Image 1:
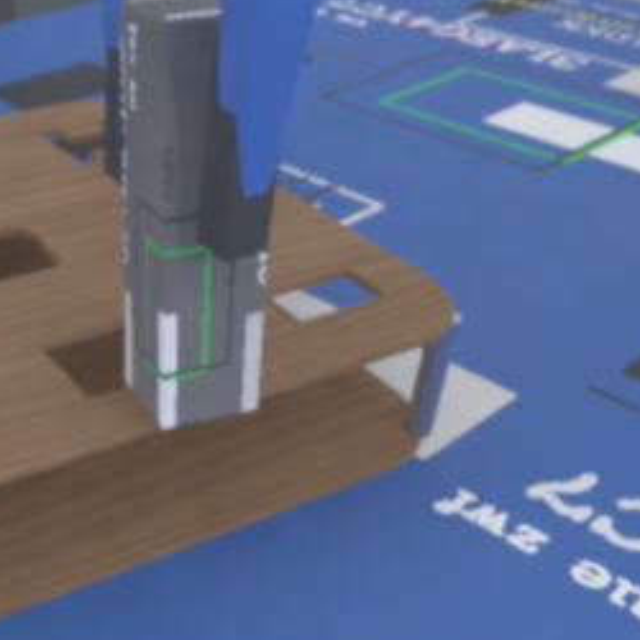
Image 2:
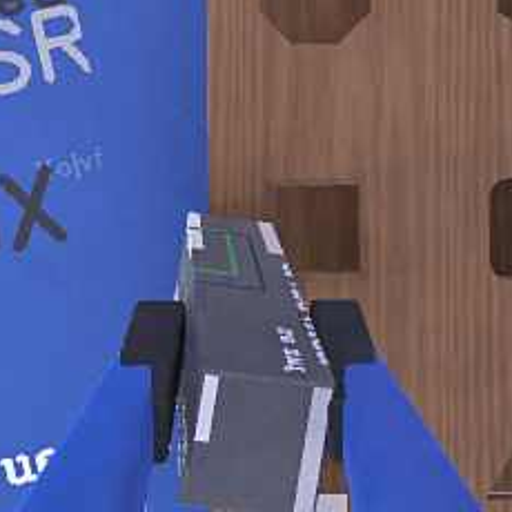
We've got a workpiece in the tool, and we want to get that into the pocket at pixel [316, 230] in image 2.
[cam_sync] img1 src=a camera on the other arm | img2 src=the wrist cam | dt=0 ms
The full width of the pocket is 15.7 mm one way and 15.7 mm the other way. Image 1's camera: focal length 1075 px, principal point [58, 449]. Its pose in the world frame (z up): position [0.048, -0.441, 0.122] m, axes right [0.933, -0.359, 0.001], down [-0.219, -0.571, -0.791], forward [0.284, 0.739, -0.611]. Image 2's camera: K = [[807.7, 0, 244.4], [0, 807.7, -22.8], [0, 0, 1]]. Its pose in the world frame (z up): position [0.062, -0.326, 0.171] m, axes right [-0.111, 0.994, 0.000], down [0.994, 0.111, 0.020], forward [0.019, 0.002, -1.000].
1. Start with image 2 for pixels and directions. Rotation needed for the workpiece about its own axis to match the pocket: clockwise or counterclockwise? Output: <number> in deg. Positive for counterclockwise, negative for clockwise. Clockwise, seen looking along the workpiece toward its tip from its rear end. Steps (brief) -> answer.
Across its tip, its midline runs from [183, 253] to [262, 263]
Matched to the pocket, that would run from [183, 260] to [262, 256]
So it's rolled about 10° clockwise
Answer: 10
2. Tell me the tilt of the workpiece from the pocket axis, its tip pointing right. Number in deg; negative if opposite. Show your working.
Tip at [223, 258]
50 mm back along its center line: [253, 415]
If it were straight, that would be at [211, 418]
The difference has a component of 41.6 px right
At about 8.69 px/mm, that's 41.6 / 8.69 = 4.8 mm
Its rear end leans asin(4.8 / 50) = 6° that way, so its tip points left
Answer: -6
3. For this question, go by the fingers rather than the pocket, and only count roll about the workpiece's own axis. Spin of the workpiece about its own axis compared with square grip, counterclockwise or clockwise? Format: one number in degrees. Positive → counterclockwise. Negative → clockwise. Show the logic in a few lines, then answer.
Across its tip, its midline runs from [183, 253] to [262, 263]
Square in the fingers, that would run from [183, 260] to [262, 256]
So it's rolled about 10° clockwise
Answer: -10
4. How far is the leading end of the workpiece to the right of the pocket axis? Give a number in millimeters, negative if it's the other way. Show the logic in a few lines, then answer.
Tip at [223, 258], pocket at [316, 230]
Gap along the axis ≈ 0.9 mm
Pushed straight in, it lands at [223, 256]
Its miss has a component of 95.2 px left
Scale that way ≈ 5.62 px/mm
Offset = 95.2 / 5.62 = 16.9 mm
Answer: -16.9
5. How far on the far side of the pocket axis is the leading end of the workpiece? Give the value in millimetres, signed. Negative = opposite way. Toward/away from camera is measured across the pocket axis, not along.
3.2
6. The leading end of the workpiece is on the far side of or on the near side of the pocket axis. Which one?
Far side
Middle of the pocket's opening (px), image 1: [108, 356]
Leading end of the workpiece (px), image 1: [189, 397]
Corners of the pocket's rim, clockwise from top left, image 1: [42, 346], [125, 322], [176, 368], [89, 394]
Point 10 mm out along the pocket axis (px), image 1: [110, 302]
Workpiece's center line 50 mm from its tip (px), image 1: [197, 52]
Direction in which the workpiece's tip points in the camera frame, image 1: [0.05, 0.84, 0.54]
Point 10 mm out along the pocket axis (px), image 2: [321, 250]
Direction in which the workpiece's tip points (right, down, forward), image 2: [-0.10, -0.02, 1.00]
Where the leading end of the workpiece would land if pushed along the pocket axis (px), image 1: [189, 402]
